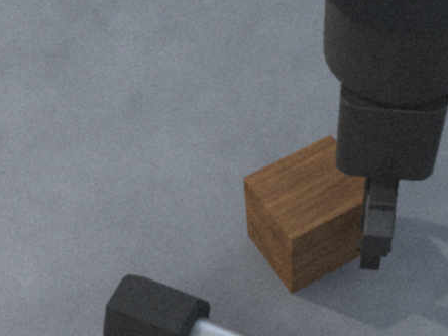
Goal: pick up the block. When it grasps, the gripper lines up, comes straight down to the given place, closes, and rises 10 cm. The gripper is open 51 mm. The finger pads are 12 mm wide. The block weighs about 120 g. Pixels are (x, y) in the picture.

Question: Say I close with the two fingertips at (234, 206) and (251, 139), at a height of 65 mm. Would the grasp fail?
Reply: Yes.
